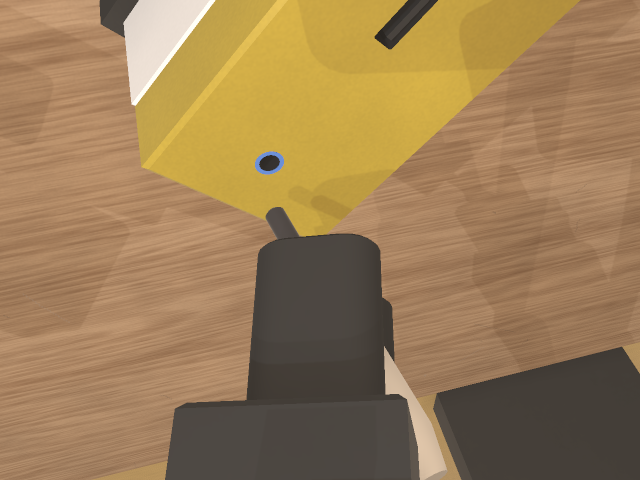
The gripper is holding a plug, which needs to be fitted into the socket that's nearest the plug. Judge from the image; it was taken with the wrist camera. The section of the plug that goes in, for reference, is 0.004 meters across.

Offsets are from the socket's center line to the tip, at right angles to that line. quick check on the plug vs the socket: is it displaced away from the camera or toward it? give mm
away from the camera, 1.3 mm
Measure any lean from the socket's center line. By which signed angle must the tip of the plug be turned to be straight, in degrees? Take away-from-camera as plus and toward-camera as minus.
+5.4°
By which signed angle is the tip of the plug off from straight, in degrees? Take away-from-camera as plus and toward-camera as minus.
-5.4°
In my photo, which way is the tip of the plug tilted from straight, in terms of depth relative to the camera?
Toward the camera
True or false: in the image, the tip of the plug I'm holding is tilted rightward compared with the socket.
False
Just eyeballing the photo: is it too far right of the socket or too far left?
It's too far left.
